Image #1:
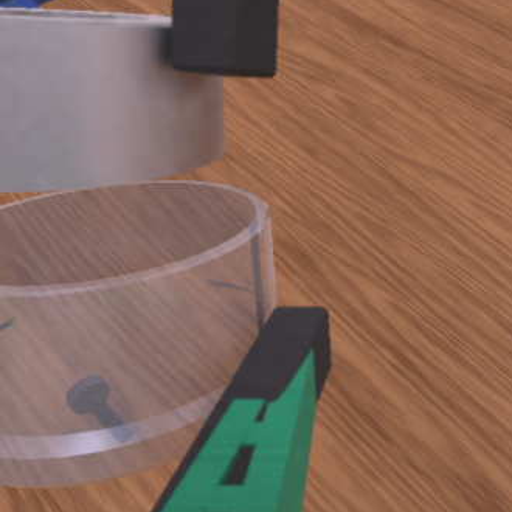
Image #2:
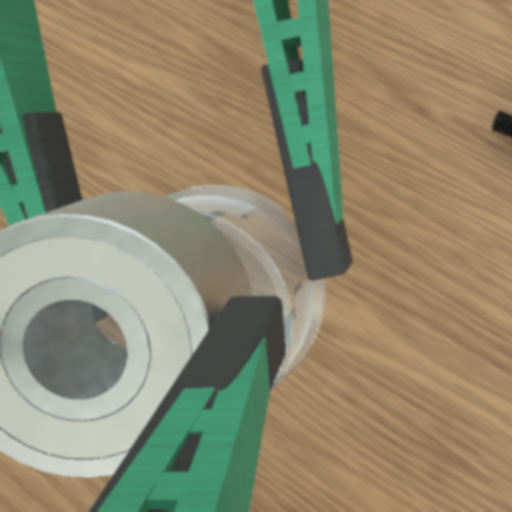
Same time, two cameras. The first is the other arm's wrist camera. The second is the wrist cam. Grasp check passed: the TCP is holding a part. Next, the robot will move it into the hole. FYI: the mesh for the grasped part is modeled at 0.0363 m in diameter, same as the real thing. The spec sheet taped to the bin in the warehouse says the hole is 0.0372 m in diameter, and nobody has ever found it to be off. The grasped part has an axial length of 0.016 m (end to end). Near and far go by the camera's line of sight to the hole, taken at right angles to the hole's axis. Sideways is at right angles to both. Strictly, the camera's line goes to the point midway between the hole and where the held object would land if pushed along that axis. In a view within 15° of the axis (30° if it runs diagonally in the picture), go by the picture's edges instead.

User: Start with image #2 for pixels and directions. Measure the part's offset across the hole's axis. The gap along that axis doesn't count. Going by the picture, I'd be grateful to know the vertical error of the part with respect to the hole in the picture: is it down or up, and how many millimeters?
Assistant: Up, 7 mm
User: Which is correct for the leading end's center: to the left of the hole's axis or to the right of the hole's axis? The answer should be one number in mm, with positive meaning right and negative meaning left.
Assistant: -1
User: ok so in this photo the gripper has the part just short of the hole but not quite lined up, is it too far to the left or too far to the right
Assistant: too far to the left
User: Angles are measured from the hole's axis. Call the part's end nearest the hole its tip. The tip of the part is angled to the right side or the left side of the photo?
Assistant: It is angled to the right side.
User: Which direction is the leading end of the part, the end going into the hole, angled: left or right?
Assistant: right
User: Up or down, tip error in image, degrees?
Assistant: Up 4°
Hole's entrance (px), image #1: (107, 224)
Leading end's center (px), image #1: (60, 153)
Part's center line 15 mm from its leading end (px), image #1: (52, 24)
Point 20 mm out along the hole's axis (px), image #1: (85, 72)
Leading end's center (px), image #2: (136, 307)
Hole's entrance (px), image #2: (172, 326)
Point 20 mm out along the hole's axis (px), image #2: (115, 369)
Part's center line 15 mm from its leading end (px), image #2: (80, 346)
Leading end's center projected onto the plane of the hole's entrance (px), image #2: (167, 288)
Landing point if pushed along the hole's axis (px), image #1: (74, 243)
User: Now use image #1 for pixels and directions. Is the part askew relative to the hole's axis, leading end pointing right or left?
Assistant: Left
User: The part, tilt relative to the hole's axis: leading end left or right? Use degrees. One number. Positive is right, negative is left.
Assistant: -4
